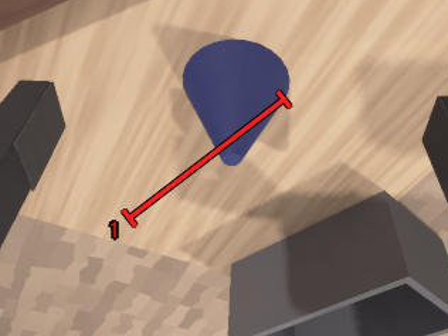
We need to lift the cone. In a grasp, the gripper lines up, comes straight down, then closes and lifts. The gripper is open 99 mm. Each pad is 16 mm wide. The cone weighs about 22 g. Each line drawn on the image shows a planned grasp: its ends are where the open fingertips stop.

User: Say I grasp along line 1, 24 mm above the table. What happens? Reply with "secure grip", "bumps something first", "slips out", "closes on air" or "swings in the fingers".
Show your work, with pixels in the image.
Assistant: Open fingertips: (129, 218) and (283, 99)
Way in: clear.
The fingers overlap it by 16 mm from their tips.
Width at the pads: 21 mm
Once gripped, the pads press on it about 25° from head-on.
Weight: about 22 g
Center of mass: (234, 102), 3 mm horizontally from the middle of where it's gripped
The pads can hold that.
Answer: secure grip
